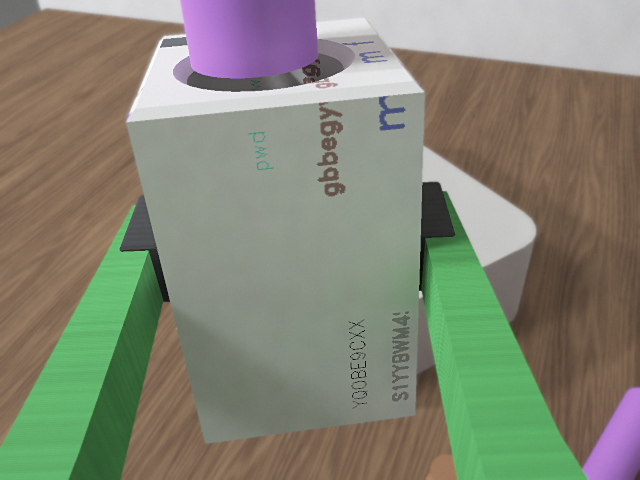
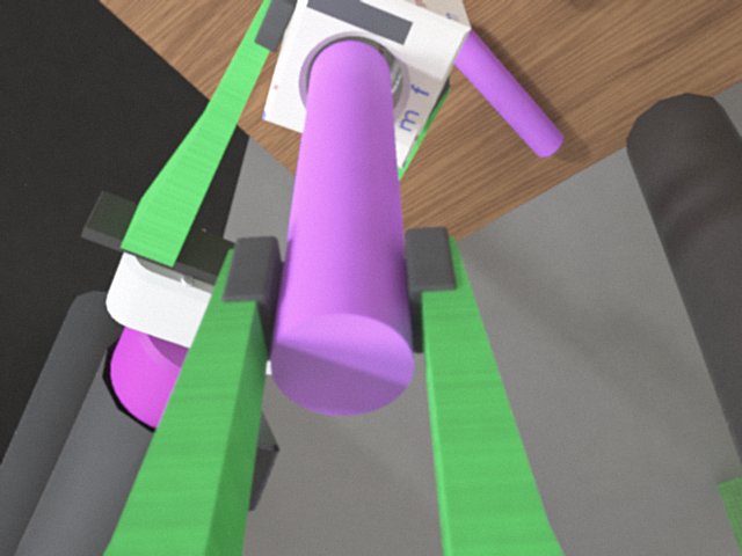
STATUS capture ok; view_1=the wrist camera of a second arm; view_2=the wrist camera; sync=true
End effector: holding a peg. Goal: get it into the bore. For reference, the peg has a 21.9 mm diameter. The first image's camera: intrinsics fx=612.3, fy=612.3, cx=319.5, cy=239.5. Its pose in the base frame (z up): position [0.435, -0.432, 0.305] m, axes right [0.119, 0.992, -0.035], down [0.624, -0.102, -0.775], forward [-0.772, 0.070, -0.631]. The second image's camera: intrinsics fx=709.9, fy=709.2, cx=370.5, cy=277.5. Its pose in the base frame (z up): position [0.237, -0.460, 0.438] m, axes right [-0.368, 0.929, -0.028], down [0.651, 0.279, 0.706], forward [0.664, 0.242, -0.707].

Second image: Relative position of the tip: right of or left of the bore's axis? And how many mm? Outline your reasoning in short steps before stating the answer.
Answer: Tip at (350, 80), bore at (354, 86)
Gap along the axis ≈ 0.2 mm
Pushed straight in, it lands at (350, 80)
Its miss has a component of 3.7 px left
Scale that way ≈ 3.65 px/mm
Offset = 3.7 / 3.65 = 1.0 mm
Answer: 1.0 mm left

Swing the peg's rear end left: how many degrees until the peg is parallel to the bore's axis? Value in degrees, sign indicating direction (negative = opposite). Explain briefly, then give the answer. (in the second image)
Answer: Tip at (350, 80)
50 mm back along its center line: (348, 172)
If it were straight, that would be at (346, 172)
The difference has a component of 1.6 px right
At about 4.59 px/mm, that's 1.6 / 4.59 = 0.3 mm
Its rear end leans asin(0.3 / 50) = 0° that way
Answer: 0

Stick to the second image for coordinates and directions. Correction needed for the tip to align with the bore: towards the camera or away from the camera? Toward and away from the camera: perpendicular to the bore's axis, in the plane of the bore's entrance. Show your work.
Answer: The second image: tip at (350, 80), bore at (354, 86)
The first image: tip at (255, 58), bore at (264, 61)
Let g be the gap along the axis, d the offset away from the second image's camera, and s the offset to the right in the second image
s ≈ -1.0 mm
In the second image it looks -1.6 mm out along the axis: 0.4 g + 0.92 d + 0.01 s = -1.6
In the first image it looks 0.6 mm out along the axis: 0.96 g - 0.26 d + 0.09 s = 0.6
Solving: g = 0.2 mm, d = -1.8 mm
Answer: away
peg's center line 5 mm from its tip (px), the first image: (251, 28)
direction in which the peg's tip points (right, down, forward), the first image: [0.06, 0.84, 0.53]
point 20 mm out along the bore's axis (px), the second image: (353, 119)
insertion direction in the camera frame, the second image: [0.00, -0.62, 0.78]
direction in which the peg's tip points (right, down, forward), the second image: [-0.01, -0.62, 0.79]
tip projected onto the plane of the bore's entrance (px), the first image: (255, 59)

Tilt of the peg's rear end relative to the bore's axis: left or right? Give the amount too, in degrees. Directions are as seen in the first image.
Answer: 0 degrees

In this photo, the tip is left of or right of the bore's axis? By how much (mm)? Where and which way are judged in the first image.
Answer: 1.5 mm left

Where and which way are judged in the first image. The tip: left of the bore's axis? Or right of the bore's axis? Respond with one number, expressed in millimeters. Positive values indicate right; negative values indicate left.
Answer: -1.5
